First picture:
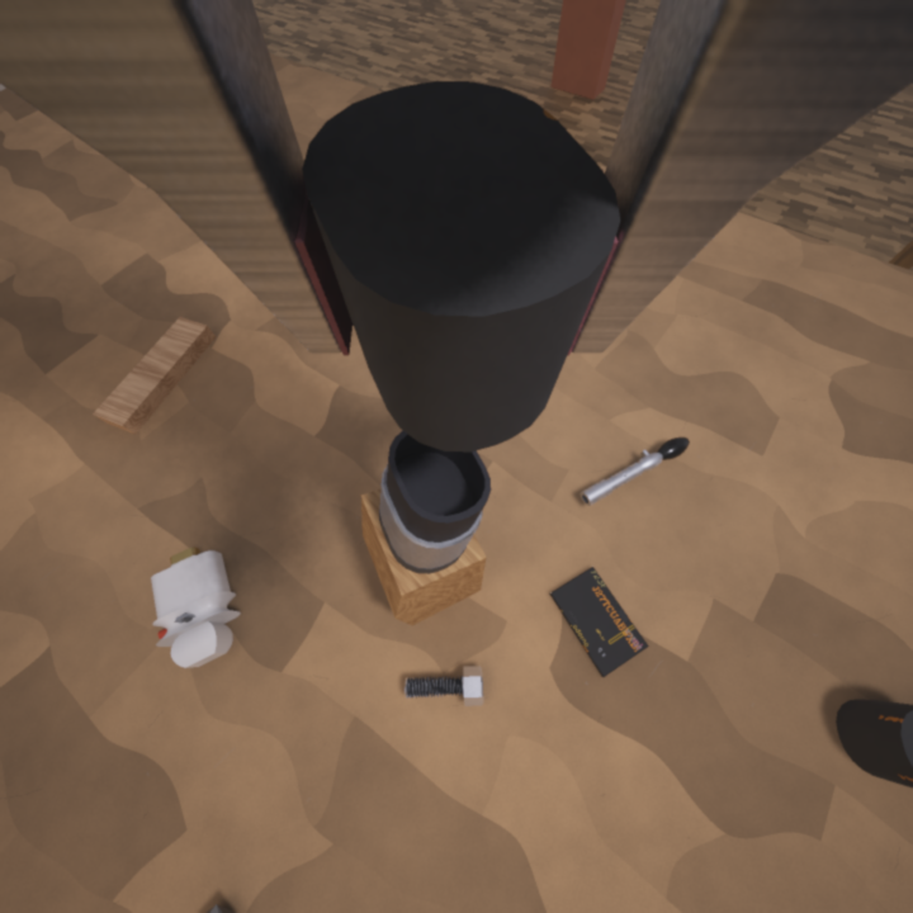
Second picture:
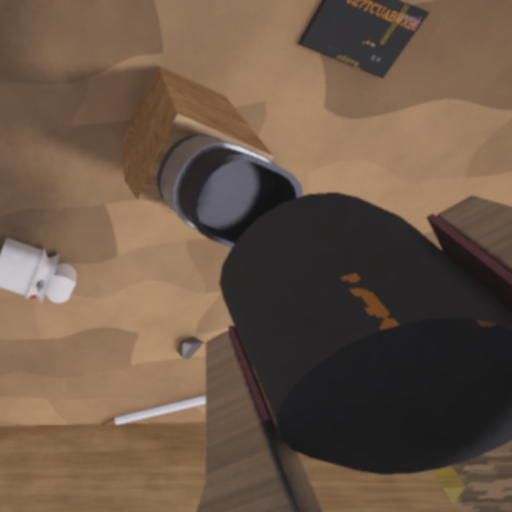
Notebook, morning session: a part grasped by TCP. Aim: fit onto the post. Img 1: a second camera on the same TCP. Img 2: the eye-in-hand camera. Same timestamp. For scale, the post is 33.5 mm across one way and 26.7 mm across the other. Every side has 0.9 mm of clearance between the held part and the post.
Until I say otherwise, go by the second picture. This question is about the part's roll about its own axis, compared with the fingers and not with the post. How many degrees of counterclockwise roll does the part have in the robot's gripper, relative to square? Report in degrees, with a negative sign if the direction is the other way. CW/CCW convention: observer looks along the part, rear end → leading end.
+25

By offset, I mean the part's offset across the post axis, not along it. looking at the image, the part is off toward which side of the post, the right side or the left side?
the left side

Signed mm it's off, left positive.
1.7 mm

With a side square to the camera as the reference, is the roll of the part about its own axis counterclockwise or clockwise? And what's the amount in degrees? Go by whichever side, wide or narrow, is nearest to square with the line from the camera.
Counterclockwise, 25°

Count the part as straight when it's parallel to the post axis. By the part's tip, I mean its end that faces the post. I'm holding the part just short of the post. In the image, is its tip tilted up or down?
Up

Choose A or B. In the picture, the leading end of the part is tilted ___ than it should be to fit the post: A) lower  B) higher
B

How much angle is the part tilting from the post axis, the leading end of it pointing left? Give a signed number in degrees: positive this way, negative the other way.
-1

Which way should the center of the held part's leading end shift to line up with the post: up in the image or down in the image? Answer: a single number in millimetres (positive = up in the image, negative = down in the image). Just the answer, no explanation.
+3.2
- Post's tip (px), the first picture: (440, 468)
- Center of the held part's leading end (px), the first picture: (456, 358)
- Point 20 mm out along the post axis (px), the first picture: (451, 429)
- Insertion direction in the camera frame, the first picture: [-0.18, 0.52, 0.84]
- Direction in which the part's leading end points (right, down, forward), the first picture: [0.00, 0.37, 0.93]
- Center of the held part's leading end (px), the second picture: (316, 271)
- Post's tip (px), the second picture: (246, 205)
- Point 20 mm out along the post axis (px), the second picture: (275, 223)
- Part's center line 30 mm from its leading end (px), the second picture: (397, 384)
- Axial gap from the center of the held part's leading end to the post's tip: 45.4 mm
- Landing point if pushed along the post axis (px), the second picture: (239, 216)
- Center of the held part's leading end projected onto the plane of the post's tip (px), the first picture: (428, 471)

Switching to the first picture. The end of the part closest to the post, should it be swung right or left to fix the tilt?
It should be swung left.

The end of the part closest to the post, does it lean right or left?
It leans right.
